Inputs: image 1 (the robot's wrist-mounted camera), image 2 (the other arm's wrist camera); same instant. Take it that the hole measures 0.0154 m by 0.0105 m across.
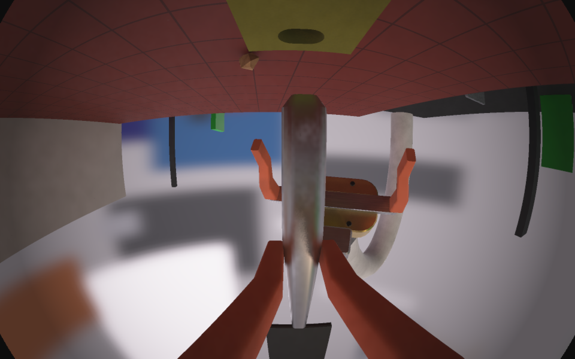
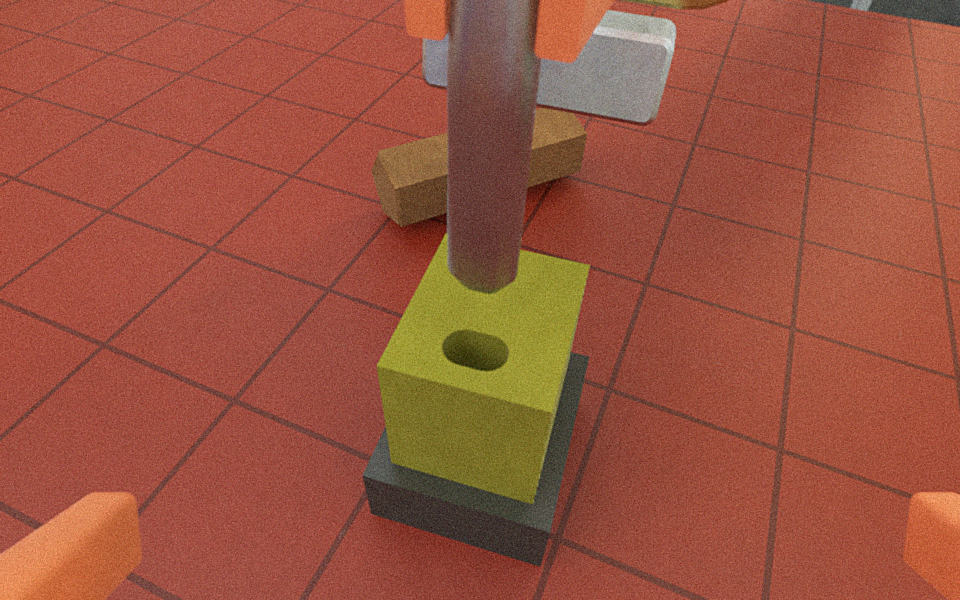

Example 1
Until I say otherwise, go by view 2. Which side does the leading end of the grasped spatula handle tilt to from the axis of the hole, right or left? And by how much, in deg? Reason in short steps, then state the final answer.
Leading end at (481,282)
30 mm back along its center line: (488,154)
If it were straight, that would be at (487,154)
The difference has a component of 1.1 px right
At about 6.06 px/mm, that's 1.1 / 6.06 = 0.2 mm
Its rear end leans asin(0.2 / 30) = 0° that way
So: 0°

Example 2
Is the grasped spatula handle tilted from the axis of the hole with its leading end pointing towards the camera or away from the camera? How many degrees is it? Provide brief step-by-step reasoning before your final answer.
Leading end at (481,282)
30 mm back along its center line: (488,154)
If it were straight, that would be at (487,154)
The difference has a component of 0.1 px towards the camera
At about 3.42 px/mm, that's 0.1 / 3.42 = 0.0 mm
Its rear end leans asin(0.0 / 30) = 0° that way
So: 0°

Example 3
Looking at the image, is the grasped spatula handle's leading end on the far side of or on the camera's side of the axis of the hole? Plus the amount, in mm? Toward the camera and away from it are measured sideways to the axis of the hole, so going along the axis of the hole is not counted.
0.0 mm
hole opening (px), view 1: (301,36)
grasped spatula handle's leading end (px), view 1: (304,96)
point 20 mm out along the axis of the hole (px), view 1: (301,91)
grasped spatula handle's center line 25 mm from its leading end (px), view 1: (303,175)
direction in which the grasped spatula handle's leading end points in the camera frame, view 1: [0.00, -0.99, -0.17]
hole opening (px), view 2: (475,349)
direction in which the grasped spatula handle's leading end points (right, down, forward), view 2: [-0.04, 0.68, 0.73]
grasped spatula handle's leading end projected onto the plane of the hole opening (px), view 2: (478,349)
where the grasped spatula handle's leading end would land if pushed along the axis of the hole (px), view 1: (303,36)
